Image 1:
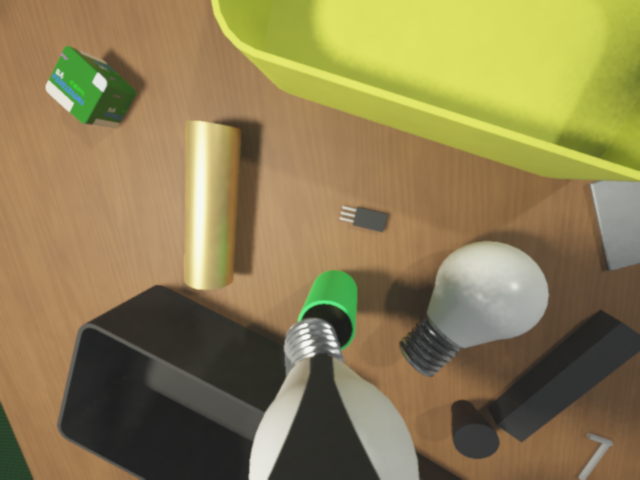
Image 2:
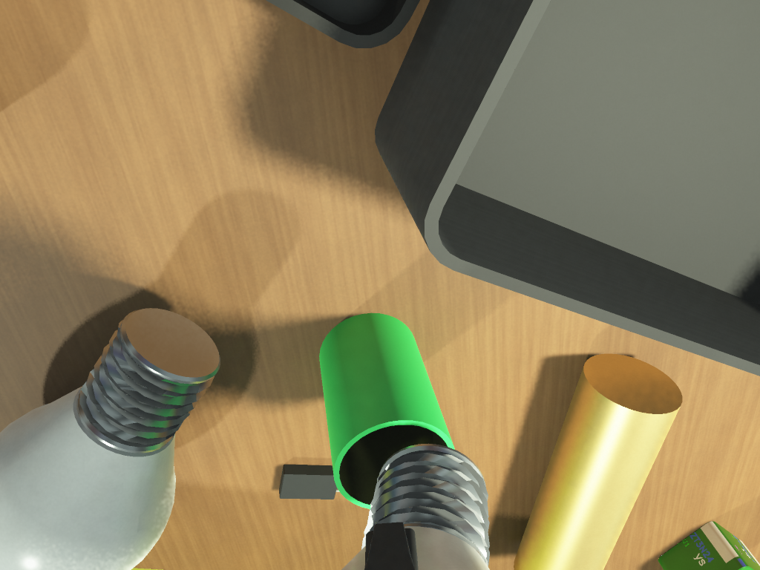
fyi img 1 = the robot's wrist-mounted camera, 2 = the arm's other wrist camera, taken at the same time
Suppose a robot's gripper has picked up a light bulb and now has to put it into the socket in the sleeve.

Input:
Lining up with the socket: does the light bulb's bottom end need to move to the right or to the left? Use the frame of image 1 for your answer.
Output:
Right
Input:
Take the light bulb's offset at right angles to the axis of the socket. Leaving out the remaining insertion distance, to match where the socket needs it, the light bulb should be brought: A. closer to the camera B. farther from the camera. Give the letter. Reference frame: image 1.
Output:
A
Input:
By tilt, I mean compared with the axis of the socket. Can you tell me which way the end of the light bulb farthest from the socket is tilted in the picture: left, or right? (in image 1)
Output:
Right
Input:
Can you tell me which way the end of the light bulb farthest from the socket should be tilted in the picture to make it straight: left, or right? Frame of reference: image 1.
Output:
Left
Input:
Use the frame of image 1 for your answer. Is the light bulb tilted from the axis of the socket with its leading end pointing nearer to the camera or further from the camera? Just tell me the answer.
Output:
Nearer
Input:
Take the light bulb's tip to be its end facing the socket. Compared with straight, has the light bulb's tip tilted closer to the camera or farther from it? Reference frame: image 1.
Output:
Closer to the camera.
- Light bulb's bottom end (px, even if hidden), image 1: x=310, y=338
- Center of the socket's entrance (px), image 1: x=326, y=327
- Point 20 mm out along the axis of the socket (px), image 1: x=320, y=351
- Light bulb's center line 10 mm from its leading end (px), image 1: x=312, y=352
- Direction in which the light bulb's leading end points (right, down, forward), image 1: [-0.15, -0.36, 0.92]
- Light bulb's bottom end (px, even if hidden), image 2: x=431, y=486
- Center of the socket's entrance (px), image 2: x=395, y=467
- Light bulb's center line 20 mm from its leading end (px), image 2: x=425, y=554
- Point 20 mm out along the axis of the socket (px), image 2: x=412, y=537
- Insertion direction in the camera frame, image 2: [-0.16, -0.49, 0.85]
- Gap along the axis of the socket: 8 mm
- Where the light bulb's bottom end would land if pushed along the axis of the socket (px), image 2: x=423, y=459
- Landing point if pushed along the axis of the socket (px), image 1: x=312, y=329
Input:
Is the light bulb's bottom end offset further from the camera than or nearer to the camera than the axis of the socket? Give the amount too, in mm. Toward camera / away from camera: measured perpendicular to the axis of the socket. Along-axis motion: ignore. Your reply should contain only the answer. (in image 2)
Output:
0 mm
